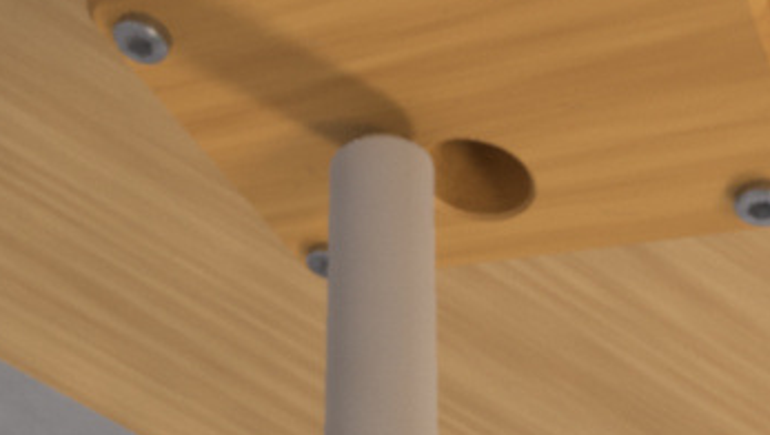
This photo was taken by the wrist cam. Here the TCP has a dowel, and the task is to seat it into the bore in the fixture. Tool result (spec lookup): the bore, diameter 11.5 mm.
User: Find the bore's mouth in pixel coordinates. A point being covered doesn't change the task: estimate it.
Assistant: (473, 182)

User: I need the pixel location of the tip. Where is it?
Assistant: (381, 153)

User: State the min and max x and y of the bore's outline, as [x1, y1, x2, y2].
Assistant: [418, 142, 530, 218]

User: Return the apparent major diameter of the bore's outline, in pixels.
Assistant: 114 px

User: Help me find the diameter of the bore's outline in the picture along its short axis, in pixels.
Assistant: 72 px

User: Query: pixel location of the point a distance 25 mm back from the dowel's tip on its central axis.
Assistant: (381, 386)

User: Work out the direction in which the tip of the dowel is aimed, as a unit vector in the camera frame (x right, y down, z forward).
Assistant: [0.00, -0.92, 0.38]

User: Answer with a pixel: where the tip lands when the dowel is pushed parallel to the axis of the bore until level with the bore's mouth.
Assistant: (387, 134)

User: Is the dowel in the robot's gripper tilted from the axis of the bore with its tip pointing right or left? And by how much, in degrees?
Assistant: left, 14°

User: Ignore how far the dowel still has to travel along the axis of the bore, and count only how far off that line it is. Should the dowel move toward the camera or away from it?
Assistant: away

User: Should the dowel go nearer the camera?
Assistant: No

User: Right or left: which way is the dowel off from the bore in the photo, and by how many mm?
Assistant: Left, 9.5 mm
